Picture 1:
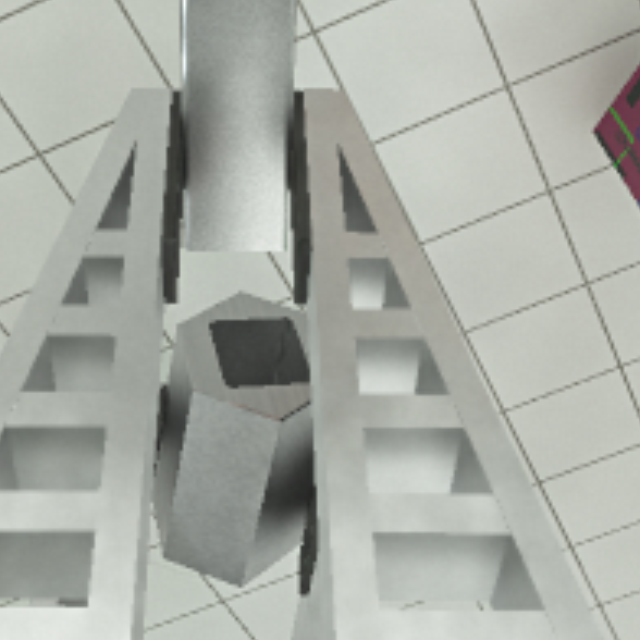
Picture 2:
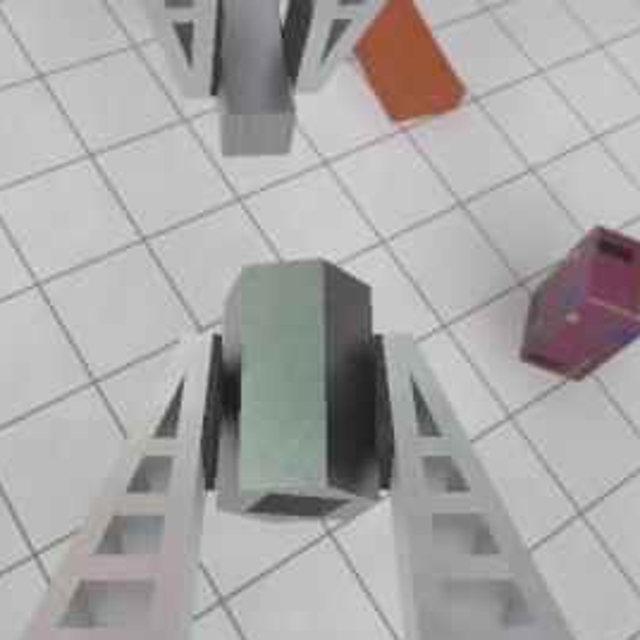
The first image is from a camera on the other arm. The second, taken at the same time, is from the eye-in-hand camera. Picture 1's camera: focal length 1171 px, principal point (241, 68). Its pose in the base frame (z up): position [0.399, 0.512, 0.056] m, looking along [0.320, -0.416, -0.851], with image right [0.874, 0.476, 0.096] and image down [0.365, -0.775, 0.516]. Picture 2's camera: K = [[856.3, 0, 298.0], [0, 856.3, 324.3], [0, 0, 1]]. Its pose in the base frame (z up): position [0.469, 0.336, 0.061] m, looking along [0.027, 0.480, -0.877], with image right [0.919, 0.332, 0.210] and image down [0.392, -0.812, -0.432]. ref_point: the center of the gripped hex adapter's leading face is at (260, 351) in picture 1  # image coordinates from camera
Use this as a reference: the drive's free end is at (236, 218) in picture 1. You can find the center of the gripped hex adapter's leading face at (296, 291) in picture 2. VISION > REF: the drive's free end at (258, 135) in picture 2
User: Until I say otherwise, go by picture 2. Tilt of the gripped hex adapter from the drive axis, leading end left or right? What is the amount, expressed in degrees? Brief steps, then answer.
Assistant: Leading end at (296, 291)
30 mm back along its center line: (296, 461)
If it were straight, that would be at (322, 461)
The difference has a component of 25.0 px left
At about 6.32 px/mm, that's 25.0 / 6.32 = 4.0 mm
Its tail end leans asin(4.0 / 30) = 8° that way, so its leading end points right
Final answer: right, 8 degrees
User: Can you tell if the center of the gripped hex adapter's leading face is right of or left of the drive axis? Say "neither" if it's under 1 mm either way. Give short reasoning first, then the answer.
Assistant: Leading end at (296, 291), drive at (258, 135)
Gap along the axis ≈ 29.1 mm
Pushed straight on, it lands at (275, 150)
Its miss has a component of 14.8 px right
Scale that way ≈ 5.48 px/mm
Offset = 14.8 / 5.48 = 2.7 mm
Final answer: right
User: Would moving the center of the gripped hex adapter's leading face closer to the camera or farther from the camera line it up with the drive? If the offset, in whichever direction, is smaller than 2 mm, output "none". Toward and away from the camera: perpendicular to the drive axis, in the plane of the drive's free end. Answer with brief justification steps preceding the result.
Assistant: Picture 2: leading end at (296, 291), drive at (258, 135)
Picture 1: leading end at (260, 351), drive at (236, 218)
Let g be the gap along the axis, d the offset away from picture 2's camera, and s the offset to the right in picture 2
s ≈ 2.7 mm
In picture 2 it looks 26.9 mm out along the axis: 0.82 g + 0.57 d - 0.01 s = 26.9
In picture 1 it looks 19.1 mm out along the axis: 0.76 g - 0.64 d + 0.11 s = 19.1
Solving: g = 29.2 mm, d = 5.3 mm
Final answer: closer
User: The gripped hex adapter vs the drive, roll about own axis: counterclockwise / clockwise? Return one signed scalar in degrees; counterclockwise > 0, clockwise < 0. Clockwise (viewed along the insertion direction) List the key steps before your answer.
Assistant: Across its leading end, its midline runs from (234, 281) to (356, 301)
Matched to the drive, that would run from (232, 288) to (360, 295)
So it's rolled about 12° clockwise
Final answer: -12
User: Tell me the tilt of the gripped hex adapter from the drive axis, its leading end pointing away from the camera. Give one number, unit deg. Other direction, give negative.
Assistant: 3
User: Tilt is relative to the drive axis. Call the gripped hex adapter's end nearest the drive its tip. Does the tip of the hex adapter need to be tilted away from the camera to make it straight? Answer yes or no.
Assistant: no
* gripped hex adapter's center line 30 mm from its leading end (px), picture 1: (230, 487)
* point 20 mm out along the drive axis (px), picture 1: (235, 330)
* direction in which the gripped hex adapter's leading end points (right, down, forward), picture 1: [0.15, -0.84, -0.52]
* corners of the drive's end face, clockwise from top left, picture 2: (224, 115), (297, 112), (289, 154), (221, 157)
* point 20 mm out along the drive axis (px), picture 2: (272, 233)
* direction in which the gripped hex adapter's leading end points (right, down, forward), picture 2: [0.00, -0.91, 0.42]
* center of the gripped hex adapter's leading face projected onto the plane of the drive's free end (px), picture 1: (263, 194)
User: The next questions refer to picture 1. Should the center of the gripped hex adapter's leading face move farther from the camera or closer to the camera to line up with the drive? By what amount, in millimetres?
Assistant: closer, 4.8 mm
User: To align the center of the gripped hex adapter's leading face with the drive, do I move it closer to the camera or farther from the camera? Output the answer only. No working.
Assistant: closer
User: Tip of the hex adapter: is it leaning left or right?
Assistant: Right.
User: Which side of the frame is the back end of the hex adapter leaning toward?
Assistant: Left
